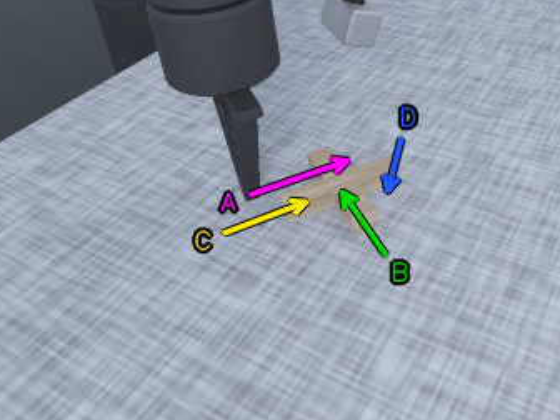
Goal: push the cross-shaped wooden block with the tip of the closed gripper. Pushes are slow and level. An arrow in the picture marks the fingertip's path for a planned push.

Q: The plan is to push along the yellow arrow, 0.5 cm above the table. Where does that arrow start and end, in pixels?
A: From [224, 232] to [305, 202]

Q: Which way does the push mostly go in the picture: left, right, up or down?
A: right

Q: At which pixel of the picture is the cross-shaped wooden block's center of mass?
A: [340, 187]

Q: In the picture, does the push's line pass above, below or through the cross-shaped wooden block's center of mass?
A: Through it

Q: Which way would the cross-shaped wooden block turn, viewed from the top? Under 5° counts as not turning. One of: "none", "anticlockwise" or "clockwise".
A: none
